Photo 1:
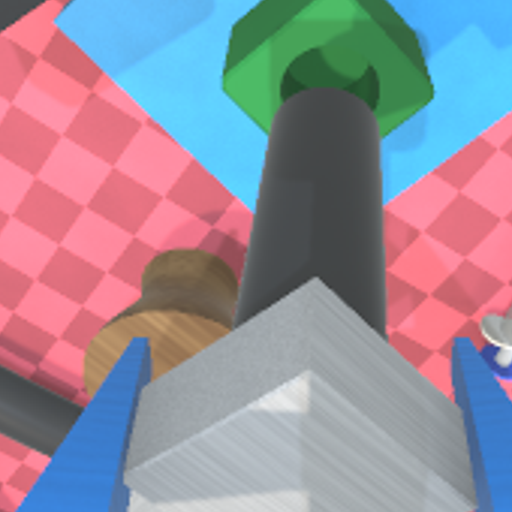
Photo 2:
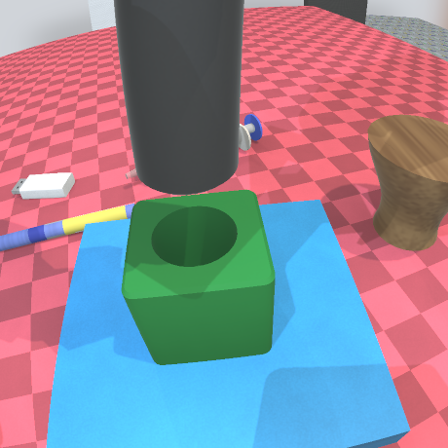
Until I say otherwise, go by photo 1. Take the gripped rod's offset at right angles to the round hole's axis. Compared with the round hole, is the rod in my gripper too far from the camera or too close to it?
It's too close to the camera.

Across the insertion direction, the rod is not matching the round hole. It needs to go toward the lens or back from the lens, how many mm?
Back from the lens, 1 mm.

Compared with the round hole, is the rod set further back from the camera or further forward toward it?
Further forward

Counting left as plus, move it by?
-2 mm

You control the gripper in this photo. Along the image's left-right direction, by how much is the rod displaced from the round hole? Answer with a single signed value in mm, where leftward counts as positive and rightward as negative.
+2 mm

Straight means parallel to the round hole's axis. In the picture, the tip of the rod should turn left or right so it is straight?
left

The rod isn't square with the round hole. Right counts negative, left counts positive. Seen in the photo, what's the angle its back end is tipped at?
3°

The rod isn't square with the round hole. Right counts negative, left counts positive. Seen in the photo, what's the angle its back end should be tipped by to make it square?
-3°
